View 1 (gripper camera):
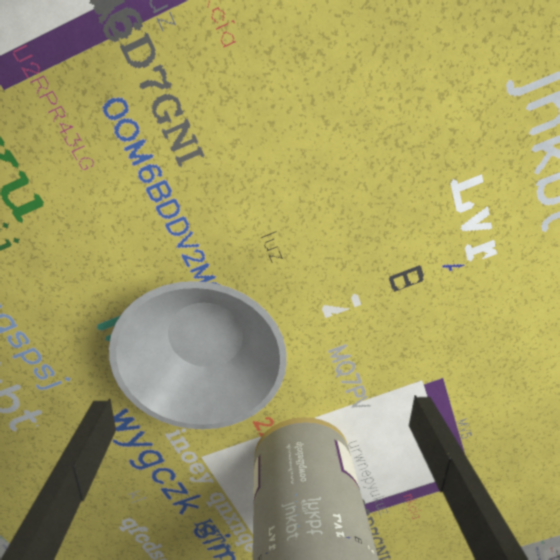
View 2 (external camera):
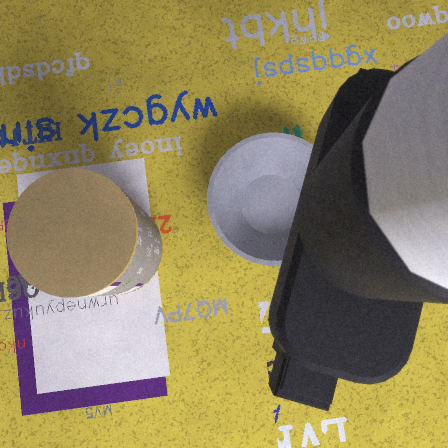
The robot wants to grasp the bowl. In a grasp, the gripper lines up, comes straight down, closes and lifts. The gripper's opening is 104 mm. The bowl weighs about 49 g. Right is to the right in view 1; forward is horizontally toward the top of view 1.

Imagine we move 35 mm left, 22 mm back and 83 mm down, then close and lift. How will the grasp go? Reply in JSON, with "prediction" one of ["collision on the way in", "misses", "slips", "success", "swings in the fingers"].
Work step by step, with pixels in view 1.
Open fingertips: (107, 342) and (294, 341)
Their height above the table: 13 mm
Way in: clear.
The fingers overlap it by 17 mm from their tips.
Width at the pads: 90 mm
Once gripped, the pads press on it head-on.
Weight: about 49 g
Center of mass: (203, 344), 3 mm horizontally from the middle of where it's gripped
The pads can hold that.
Answer: {"prediction": "success"}
